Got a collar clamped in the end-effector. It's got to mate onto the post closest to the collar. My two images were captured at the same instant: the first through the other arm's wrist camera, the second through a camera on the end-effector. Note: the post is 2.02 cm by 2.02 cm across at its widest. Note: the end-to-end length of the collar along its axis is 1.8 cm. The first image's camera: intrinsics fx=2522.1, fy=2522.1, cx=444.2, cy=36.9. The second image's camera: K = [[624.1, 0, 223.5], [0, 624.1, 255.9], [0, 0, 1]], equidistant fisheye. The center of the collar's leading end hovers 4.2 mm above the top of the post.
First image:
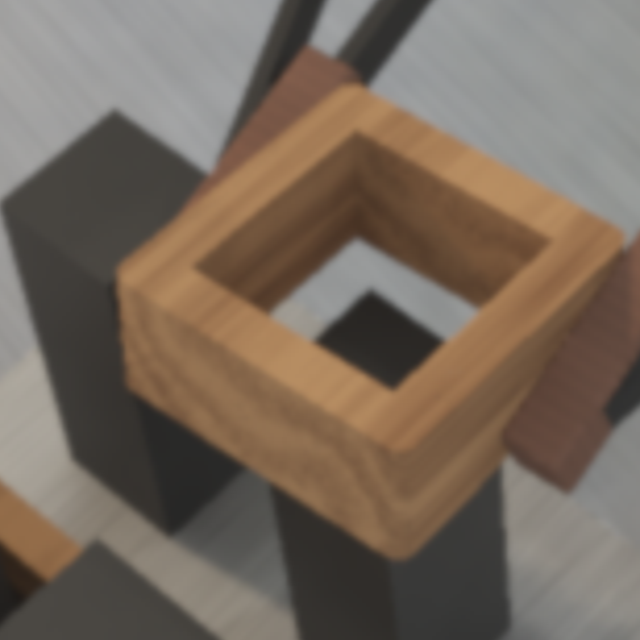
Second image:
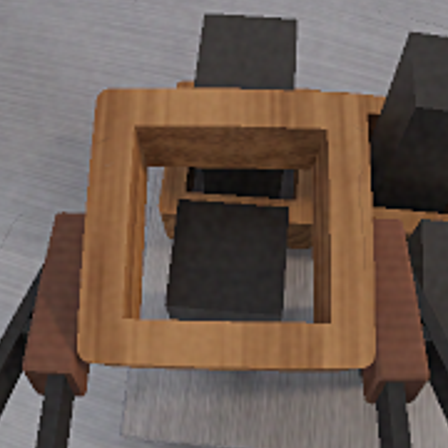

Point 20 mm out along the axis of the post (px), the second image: x=227, y=208
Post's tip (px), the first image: x=374, y=385
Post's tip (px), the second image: x=228, y=255
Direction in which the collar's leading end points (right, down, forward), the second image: [0.00, 0.21, 0.98]
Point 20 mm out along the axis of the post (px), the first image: x=362, y=282
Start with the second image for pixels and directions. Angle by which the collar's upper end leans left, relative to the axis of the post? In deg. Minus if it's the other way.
-1
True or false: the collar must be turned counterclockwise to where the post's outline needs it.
False
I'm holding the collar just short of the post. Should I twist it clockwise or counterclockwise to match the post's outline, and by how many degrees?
Clockwise, 4 degrees.
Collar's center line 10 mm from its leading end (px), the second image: x=228, y=233
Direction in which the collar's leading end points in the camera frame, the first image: [-0.02, 0.76, 0.65]
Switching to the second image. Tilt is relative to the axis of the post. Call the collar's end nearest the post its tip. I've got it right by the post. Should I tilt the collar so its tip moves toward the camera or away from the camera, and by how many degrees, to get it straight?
Tip toward the camera, 8°
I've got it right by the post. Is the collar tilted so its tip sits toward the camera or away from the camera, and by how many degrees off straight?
Tip away from the camera, 8°
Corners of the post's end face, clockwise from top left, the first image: x=252, y=394, x=370, y=287, x=497, y=376, x=379, y=490
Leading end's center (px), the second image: x=228, y=248
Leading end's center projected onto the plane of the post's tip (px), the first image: x=375, y=384
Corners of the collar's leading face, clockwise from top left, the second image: x=116, y=134, x=345, y=138, x=349, y=371, x=101, y=366
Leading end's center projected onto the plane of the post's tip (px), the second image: x=228, y=256
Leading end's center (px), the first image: x=373, y=363
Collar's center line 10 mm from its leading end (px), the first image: x=373, y=304
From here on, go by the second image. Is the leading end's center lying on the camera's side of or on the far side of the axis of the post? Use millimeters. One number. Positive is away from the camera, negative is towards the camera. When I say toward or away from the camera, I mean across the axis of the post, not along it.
-0.2
